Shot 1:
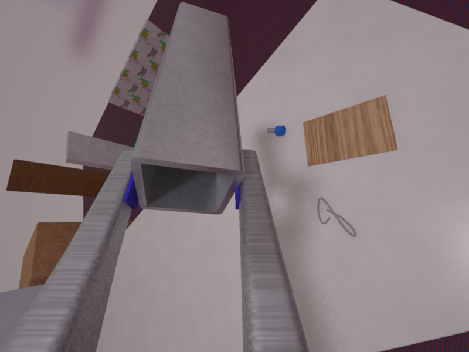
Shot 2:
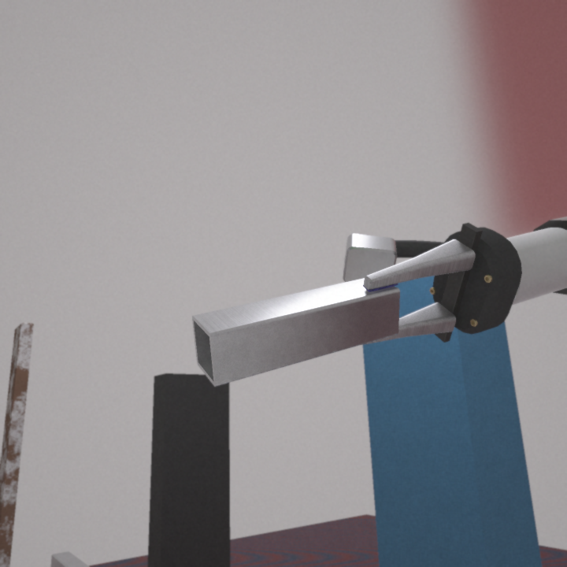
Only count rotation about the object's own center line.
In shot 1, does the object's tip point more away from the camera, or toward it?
away
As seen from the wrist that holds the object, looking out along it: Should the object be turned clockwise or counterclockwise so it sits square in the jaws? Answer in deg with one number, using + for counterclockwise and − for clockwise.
15.3
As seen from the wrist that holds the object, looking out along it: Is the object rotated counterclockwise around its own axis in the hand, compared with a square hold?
no
